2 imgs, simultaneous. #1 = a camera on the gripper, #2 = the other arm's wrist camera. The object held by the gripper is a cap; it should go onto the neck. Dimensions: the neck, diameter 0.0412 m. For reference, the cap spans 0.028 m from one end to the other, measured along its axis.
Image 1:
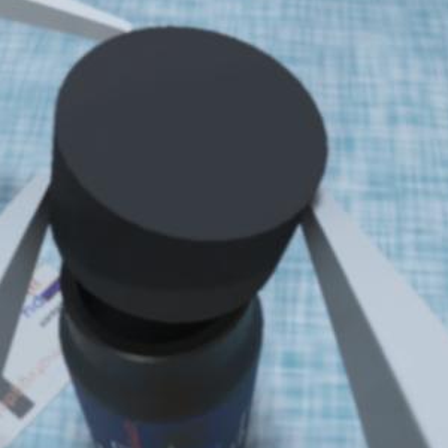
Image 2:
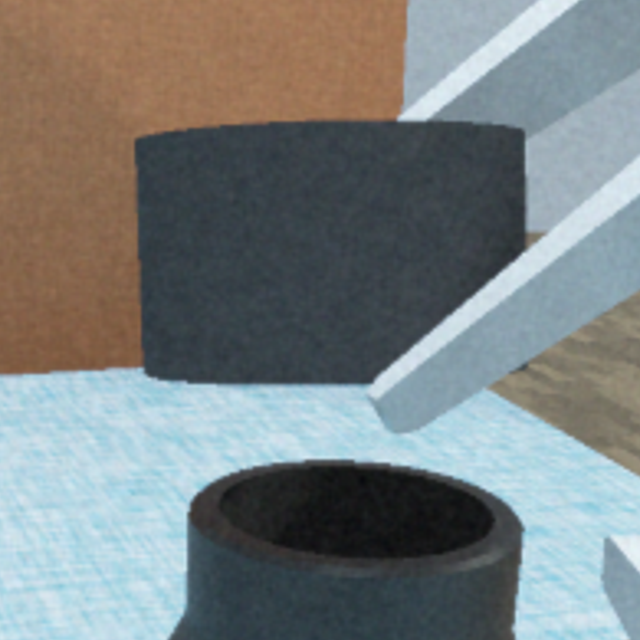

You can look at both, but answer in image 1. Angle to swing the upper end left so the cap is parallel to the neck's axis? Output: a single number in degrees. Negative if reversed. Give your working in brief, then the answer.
Lower end at (168, 215)
20 mm back along its center line: (186, 150)
If it were straight, that would be at (165, 148)
The difference has a component of 20.9 px right
At about 5.82 px/mm, that's 20.9 / 5.82 = 3.6 mm
Its upper end leans asin(3.6 / 20) = 10° that way, so its lower end points left
So: 10
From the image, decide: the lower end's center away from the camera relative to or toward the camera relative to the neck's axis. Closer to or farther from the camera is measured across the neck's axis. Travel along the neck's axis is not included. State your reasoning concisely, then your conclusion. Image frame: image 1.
Image 1: lower end at (168, 215), neck at (156, 270)
Image 2: lower end at (336, 368), neck at (357, 508)
Let g be the gap along the axis, d the offset away from image 1's camera, and s the offset to the right in image 1
s ≈ 3.2 mm
In image 1 it looks 10.5 mm out along the axis: 0.51 g + 0.86 d - 0.02 s = 10.5
In image 2 it looks 16.6 mm out along the axis: 0.94 g - 0.18 d + 0.27 s = 16.6
Solving: g = 17.1 mm, d = 2.1 mm
So: away
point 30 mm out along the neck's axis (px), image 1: (149, 184)
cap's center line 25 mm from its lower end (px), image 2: (330, 159)
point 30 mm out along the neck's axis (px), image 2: (371, 265)
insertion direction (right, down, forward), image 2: [-0.03, 0.93, 0.38]
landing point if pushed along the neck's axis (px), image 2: (328, 503)
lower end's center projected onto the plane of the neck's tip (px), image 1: (171, 261)
